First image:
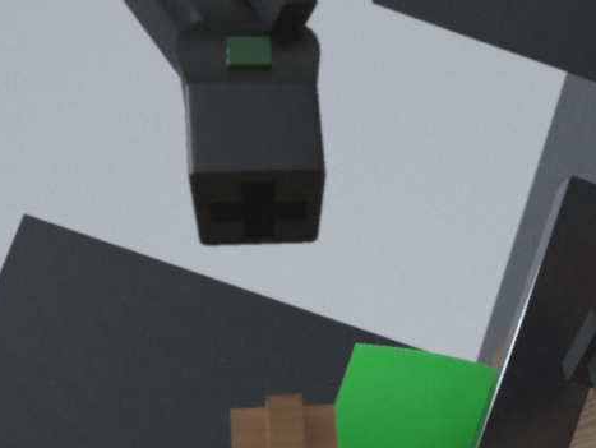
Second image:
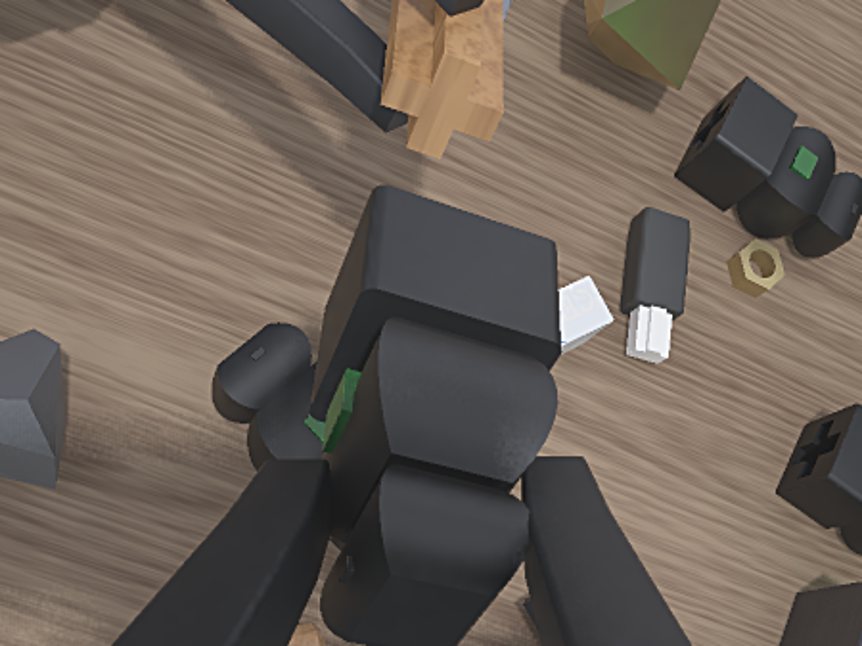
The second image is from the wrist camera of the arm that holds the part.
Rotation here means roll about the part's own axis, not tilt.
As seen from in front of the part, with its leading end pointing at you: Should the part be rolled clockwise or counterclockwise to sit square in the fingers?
clockwise

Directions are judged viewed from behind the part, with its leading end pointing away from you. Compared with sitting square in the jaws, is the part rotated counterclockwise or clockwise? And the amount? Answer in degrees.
23° clockwise

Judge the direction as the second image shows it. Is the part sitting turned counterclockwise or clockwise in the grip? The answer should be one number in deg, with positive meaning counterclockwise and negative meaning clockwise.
-23

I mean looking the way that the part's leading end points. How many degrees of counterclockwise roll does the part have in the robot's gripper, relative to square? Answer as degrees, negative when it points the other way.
-23

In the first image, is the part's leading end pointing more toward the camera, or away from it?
toward
